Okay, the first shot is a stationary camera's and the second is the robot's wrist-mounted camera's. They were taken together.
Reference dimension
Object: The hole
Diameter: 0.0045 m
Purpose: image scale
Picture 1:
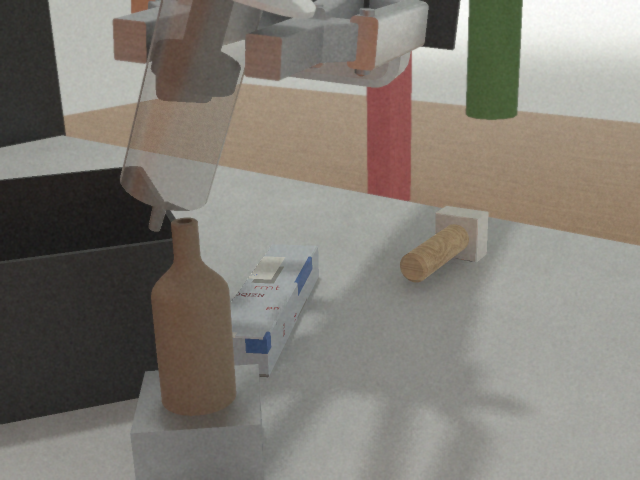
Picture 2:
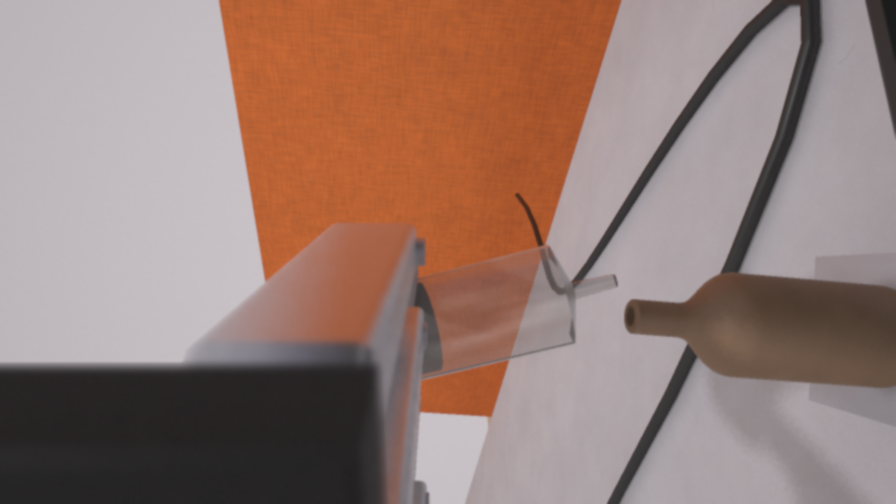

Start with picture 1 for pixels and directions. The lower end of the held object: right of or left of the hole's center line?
left
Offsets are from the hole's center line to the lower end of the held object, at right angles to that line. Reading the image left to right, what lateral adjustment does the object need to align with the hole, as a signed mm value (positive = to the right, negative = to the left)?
+8.5 mm
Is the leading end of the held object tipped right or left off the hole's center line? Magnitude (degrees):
left, 17°
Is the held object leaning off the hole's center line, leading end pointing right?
no
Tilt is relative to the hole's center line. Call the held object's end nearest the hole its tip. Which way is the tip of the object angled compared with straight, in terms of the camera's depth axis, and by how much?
Away from the camera, 13°
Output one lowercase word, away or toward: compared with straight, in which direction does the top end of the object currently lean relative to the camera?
toward
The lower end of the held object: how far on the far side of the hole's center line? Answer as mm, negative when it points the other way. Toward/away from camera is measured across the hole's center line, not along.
-6.7
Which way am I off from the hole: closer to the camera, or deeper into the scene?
Closer to the camera.
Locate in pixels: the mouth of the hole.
(184, 221)
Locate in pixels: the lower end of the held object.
(154, 228)
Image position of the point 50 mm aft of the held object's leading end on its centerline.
(198, 59)
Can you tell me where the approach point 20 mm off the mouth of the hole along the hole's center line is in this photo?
(178, 152)
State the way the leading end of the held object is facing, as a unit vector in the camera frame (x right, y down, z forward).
[-0.31, 0.84, 0.45]
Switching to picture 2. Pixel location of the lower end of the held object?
(615, 280)
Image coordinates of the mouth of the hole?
(630, 316)
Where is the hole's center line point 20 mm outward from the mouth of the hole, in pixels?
(540, 309)
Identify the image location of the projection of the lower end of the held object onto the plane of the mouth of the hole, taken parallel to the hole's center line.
(618, 280)
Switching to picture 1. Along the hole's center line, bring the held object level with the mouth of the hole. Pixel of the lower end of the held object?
(154, 230)
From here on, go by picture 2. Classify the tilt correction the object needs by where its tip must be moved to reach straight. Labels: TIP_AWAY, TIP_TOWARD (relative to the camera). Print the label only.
TIP_AWAY
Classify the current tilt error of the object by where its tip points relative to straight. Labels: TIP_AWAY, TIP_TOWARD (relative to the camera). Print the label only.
TIP_TOWARD
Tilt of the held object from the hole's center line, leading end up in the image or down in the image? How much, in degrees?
up, 19°
